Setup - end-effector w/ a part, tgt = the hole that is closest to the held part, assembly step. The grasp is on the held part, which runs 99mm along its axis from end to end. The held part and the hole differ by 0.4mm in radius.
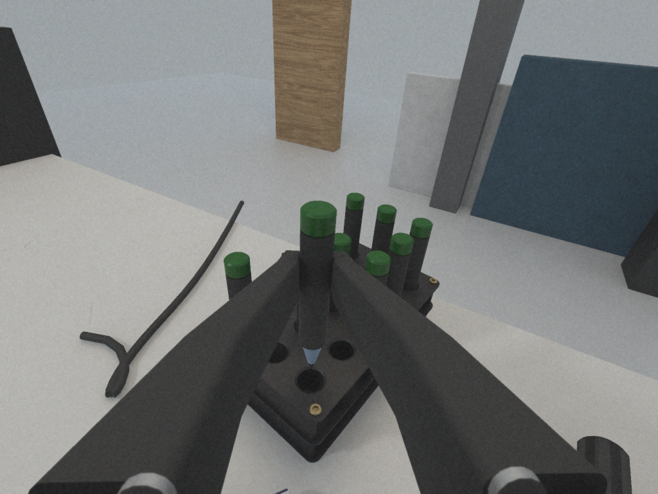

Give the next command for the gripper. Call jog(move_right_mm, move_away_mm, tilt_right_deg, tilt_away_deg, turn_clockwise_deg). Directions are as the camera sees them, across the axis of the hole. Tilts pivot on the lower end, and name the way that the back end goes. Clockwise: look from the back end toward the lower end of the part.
jog(0.0, 0.0, 0, 0, 0)
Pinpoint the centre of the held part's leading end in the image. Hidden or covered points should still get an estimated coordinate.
(311, 367)
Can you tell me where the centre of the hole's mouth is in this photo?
(310, 379)
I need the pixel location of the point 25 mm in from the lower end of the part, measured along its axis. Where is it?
(312, 337)
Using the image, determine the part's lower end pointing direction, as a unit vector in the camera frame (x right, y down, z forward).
[-0.06, 0.83, 0.56]
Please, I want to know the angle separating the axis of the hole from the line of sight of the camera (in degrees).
35
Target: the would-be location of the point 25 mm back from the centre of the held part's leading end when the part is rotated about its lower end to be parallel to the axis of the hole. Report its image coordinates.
(312, 336)
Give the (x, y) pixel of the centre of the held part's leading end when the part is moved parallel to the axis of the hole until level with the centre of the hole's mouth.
(310, 379)
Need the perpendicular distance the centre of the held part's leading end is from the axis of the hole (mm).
0.0
